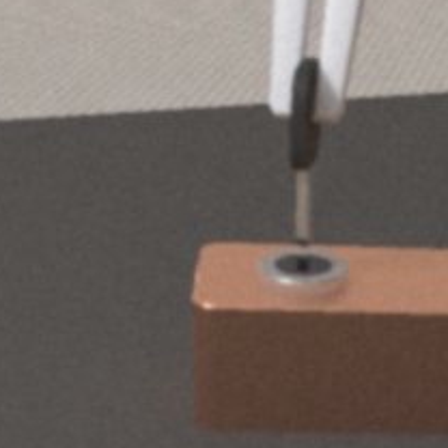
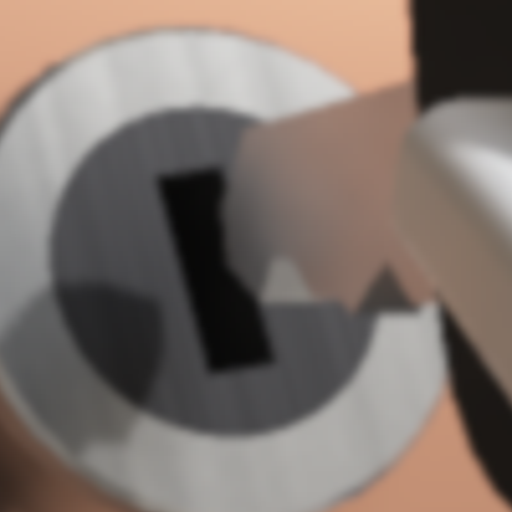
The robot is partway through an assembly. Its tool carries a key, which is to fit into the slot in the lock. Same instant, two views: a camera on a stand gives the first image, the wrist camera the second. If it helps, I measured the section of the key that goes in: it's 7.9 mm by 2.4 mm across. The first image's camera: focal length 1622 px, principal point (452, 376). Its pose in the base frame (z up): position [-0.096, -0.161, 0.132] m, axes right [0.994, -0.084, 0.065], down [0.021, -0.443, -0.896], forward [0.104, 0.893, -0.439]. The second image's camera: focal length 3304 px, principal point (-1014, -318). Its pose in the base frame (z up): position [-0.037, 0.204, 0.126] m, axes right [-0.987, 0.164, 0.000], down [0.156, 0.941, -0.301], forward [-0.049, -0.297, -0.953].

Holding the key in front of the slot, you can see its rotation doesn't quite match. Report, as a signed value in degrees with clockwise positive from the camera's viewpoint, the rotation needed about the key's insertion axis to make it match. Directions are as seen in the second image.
-9 degrees

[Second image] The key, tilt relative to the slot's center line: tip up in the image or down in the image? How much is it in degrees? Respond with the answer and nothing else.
up, 3 degrees

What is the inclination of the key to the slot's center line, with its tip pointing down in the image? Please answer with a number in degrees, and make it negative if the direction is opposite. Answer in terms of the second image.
-3
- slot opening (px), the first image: (303, 264)
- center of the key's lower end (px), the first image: (304, 245)
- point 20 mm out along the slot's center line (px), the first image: (305, 184)
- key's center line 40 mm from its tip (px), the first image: (306, 75)
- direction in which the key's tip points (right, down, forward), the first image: [-0.05, 0.92, 0.39]
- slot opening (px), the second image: (214, 269)
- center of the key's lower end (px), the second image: (254, 234)
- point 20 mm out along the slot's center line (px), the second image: (409, 196)
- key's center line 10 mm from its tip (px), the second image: (358, 212)
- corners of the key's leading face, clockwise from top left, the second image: (222, 205), (281, 205), (287, 264), (227, 264)
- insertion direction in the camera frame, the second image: [0.00, 0.30, 0.95]
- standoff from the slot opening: 5.2 mm
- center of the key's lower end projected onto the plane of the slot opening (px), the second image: (209, 252)
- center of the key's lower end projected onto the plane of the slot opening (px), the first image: (303, 266)

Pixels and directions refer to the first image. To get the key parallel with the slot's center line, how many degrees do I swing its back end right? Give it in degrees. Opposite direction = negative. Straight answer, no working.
1
